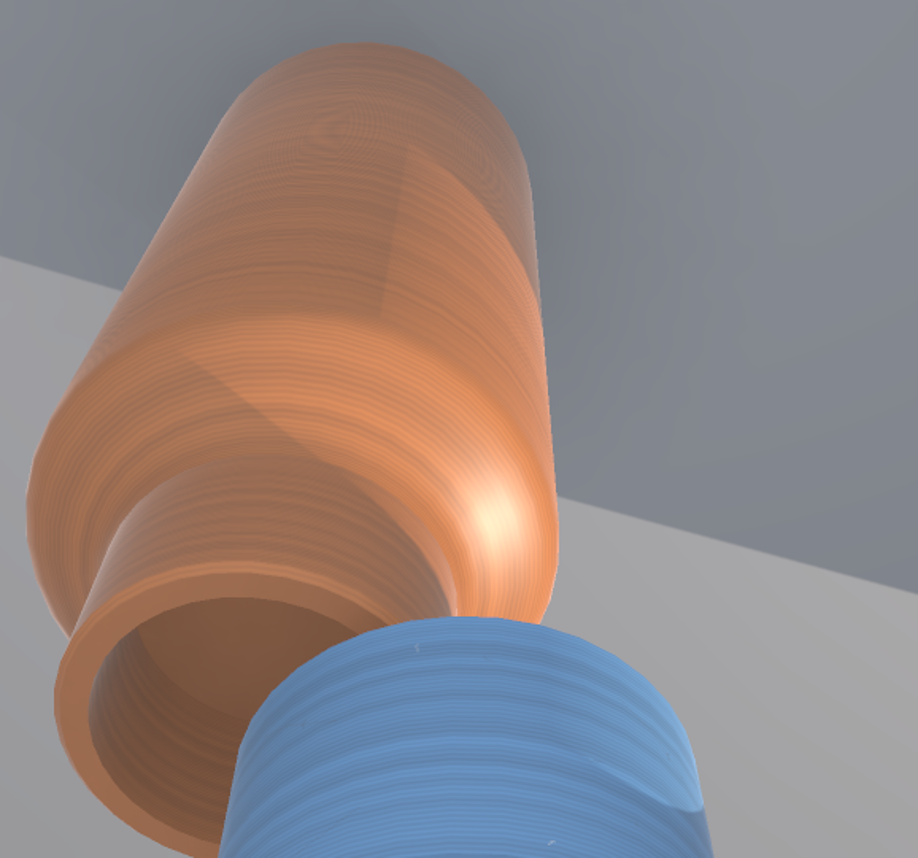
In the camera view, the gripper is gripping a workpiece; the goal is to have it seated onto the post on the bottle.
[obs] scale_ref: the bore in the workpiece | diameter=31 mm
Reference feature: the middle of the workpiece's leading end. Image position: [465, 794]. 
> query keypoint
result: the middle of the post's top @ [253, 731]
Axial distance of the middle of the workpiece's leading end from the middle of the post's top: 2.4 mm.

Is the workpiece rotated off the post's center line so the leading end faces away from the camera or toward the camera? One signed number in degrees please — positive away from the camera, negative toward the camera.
-1.9
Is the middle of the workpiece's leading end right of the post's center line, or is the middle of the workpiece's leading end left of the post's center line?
right
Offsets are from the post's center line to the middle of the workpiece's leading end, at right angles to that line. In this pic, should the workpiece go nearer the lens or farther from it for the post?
Nearer
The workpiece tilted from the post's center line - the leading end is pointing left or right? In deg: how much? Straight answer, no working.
1.0 degrees left
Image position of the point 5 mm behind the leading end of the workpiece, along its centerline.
[465, 846]
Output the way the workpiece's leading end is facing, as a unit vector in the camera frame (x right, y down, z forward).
[0.00, -0.52, 0.85]
